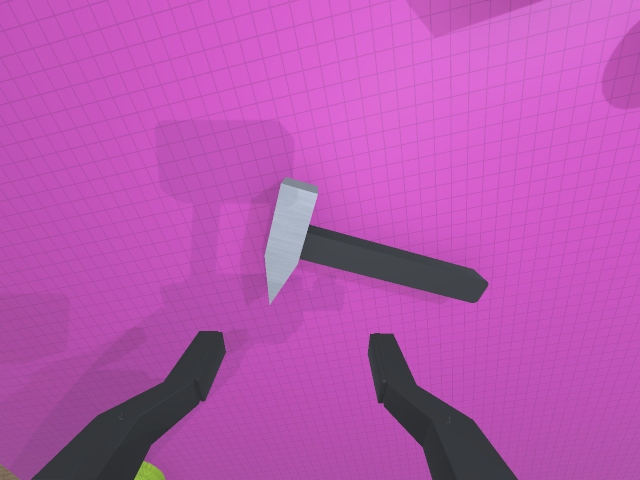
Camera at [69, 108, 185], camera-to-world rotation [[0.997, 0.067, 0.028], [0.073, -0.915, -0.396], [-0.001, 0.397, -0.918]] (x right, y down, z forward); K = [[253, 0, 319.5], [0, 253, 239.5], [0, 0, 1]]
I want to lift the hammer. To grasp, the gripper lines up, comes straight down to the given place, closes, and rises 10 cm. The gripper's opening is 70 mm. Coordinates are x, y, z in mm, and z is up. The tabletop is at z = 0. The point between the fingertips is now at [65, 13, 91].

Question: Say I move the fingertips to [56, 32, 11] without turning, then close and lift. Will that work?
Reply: No

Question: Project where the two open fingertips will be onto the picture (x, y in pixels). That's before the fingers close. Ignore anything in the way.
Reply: [247, 239] and [341, 240]

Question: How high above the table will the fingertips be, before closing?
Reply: 11 mm
